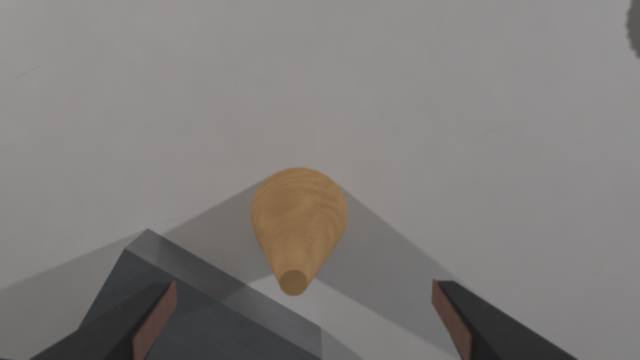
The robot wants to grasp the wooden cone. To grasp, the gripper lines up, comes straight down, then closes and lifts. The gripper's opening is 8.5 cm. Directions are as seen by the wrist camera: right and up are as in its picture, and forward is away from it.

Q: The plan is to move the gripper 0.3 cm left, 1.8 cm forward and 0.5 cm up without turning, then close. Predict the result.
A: It's held firmly, and lifts cleanly.
